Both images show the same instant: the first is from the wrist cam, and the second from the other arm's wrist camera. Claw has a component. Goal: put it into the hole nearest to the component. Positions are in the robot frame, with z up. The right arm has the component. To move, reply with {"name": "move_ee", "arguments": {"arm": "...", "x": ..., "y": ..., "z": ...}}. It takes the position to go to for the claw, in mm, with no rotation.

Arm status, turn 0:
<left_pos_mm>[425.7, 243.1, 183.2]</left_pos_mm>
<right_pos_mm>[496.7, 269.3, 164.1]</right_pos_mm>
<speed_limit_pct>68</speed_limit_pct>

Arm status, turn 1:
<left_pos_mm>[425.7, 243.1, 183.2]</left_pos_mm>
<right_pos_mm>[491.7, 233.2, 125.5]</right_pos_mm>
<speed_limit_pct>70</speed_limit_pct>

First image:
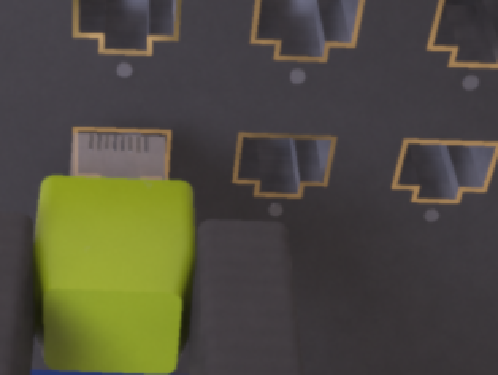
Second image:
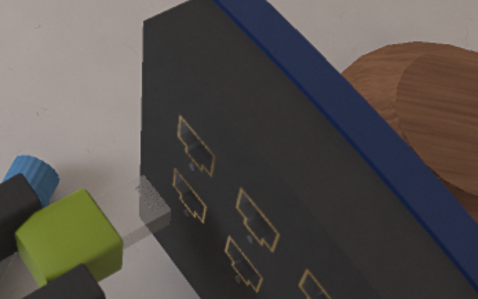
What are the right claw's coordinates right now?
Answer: [491.7, 233.2, 125.5]
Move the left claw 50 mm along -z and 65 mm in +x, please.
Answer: {"name": "move_ee", "arguments": {"arm": "left", "x": 490.7, "y": 243.1, "z": 133.2}}
